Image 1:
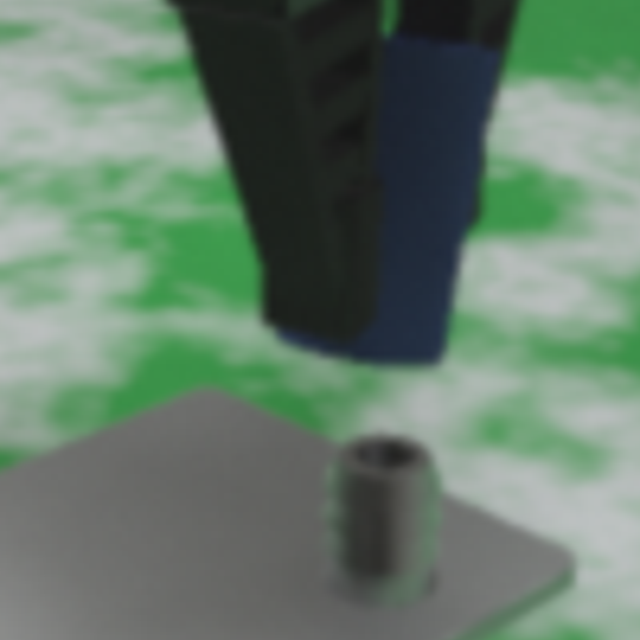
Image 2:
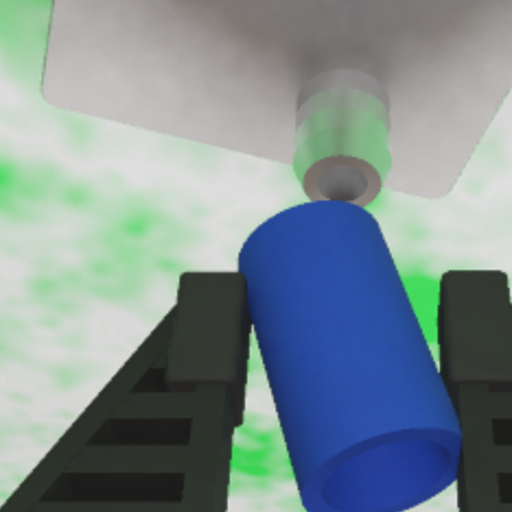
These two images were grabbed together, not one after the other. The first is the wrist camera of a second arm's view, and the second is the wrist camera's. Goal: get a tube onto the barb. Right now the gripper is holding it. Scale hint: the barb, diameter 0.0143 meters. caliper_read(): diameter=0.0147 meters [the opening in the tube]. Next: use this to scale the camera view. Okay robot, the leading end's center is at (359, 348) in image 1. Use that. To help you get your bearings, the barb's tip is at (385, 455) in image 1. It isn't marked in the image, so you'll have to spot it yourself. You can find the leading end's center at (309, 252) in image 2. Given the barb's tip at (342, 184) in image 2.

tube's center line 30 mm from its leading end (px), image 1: (404, 77)
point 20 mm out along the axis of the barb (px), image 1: (393, 297)
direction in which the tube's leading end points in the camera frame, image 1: [-0.15, 0.95, 0.29]
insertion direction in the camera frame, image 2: [0.01, -0.77, 0.64]
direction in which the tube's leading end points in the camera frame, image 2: [-0.26, -0.75, 0.61]
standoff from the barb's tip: 14.9 mm
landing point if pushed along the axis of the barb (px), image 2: (313, 172)
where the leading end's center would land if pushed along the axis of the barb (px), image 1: (354, 465)

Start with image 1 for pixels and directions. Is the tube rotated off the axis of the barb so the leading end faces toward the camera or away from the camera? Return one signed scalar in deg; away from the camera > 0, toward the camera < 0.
-15

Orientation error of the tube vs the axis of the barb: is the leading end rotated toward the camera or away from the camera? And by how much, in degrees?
toward, 15°

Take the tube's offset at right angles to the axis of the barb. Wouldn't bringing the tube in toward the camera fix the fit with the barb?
No

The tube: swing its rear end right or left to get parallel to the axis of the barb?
left

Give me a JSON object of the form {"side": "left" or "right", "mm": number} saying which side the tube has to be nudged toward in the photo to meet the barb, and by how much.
{"side": "right", "mm": 3.6}
